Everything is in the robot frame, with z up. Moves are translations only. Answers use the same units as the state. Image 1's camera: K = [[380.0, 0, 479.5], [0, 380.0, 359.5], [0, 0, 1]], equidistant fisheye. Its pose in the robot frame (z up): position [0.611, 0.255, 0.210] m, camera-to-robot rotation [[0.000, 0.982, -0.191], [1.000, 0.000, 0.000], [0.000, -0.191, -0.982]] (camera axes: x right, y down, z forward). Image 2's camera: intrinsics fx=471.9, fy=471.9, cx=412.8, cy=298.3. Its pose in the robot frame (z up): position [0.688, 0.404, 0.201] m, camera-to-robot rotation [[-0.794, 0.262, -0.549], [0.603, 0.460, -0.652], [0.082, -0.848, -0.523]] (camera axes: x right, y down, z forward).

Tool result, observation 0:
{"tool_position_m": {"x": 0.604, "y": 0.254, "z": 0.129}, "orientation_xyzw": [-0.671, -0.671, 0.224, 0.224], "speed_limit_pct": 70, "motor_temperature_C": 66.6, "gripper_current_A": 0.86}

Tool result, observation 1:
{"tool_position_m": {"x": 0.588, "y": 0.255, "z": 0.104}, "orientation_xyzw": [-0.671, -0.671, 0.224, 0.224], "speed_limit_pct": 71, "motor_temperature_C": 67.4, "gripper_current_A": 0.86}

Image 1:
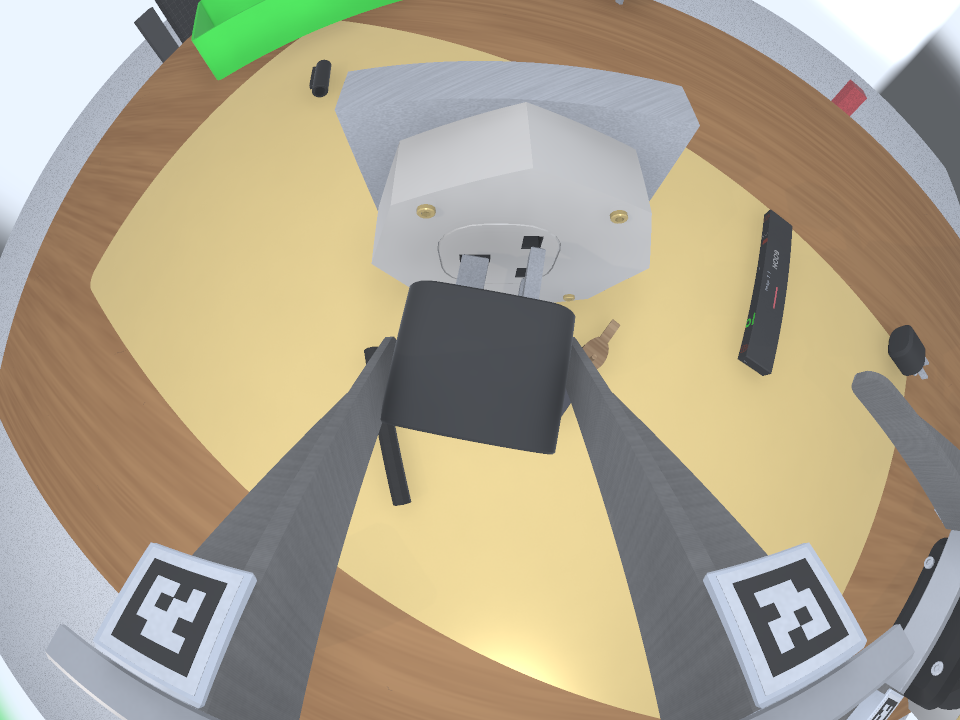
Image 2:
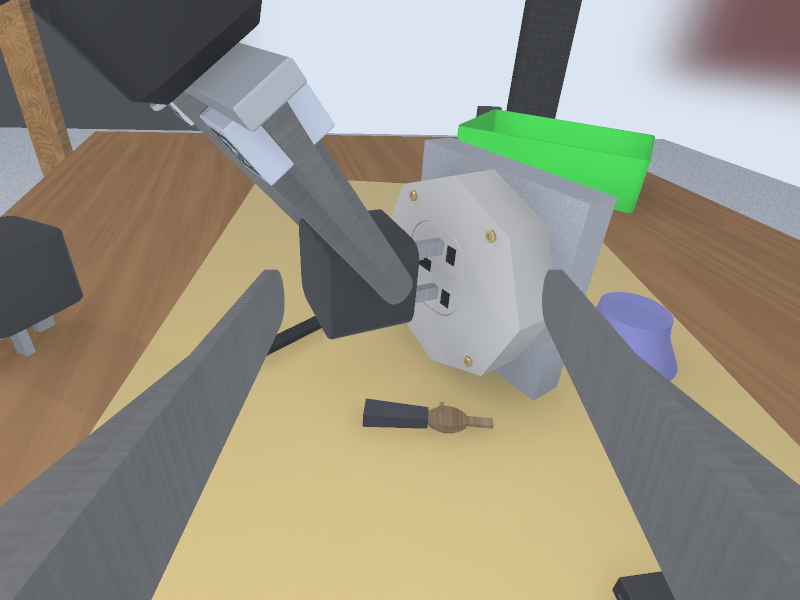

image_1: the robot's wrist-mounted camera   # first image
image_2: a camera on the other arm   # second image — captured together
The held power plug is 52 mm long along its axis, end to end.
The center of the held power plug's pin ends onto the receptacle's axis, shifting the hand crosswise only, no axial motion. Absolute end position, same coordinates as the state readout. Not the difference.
{"x": 0.588, "y": 0.255, "z": 0.098}
